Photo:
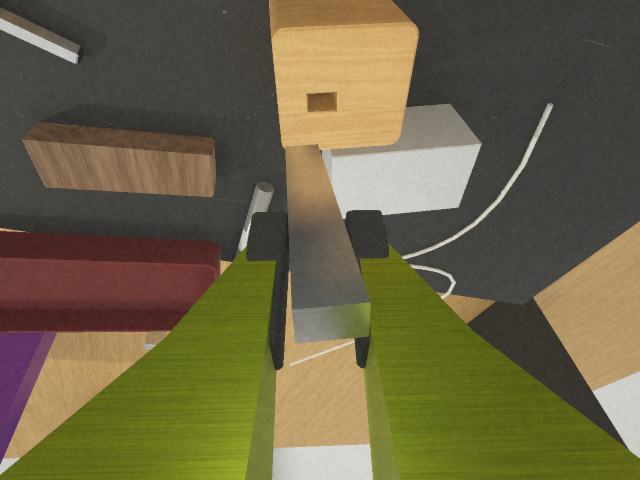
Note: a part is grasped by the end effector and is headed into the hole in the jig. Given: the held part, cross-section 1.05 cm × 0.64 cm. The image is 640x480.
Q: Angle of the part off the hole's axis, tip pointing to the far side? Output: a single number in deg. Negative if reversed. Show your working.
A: If it were straight, the part would be seen about 34° from end-on
It's seen about 17° from end-on
Its tail end leans 34 - 17 = 17° to the near side, so its tip points to the far side
So: +17

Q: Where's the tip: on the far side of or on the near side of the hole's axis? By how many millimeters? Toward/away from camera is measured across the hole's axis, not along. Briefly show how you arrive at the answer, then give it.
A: Tip at (302, 155), hole at (322, 102)
Gap along the axis ≈ 28.6 mm
Pushed straight in, it lands at (295, 112)
Its miss has a component of 3.8 px to the far side
Scale that way ≈ 2.52 px/mm
Offset = 3.8 / 2.52 = 1.5 mm
So: far side, 1.5 mm

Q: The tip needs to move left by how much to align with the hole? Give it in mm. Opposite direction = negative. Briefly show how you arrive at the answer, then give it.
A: Tip at (302, 155), hole at (322, 102)
Gap along the axis ≈ 28.6 mm
Pushed straight in, it lands at (295, 112)
Its miss has a component of 27.9 px left
Scale that way ≈ 2.64 px/mm
Offset = 27.9 / 2.64 = 10.6 mm
So: -10.6
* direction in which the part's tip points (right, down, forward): [-0.10, -0.51, 0.85]
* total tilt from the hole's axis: 17°
